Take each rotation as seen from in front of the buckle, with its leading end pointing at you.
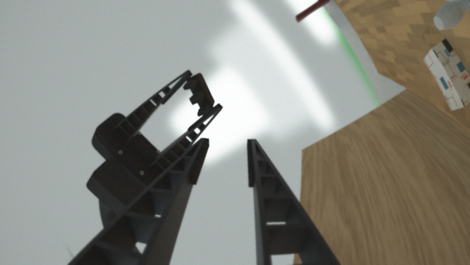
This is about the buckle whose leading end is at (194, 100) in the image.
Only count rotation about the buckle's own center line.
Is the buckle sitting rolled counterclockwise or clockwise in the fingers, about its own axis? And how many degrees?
17° clockwise
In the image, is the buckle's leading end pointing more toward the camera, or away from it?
Toward
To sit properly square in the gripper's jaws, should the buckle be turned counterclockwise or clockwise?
Counterclockwise
